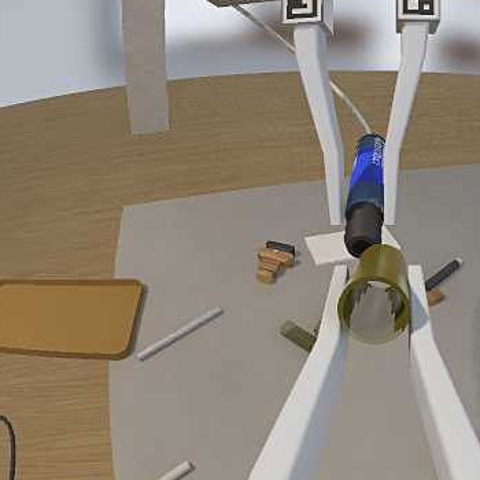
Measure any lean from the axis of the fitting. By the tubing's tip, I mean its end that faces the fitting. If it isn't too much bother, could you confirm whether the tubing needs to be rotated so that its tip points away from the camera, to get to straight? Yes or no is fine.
No
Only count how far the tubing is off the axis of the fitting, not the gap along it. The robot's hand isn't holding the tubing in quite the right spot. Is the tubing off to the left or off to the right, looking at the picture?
It's off to the right.
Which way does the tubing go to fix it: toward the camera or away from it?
Toward the camera, 1.8 mm.
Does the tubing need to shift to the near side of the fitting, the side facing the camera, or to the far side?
near
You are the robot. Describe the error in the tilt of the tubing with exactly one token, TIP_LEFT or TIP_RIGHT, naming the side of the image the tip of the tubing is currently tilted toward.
TIP_RIGHT
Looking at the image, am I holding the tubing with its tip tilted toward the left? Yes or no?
No
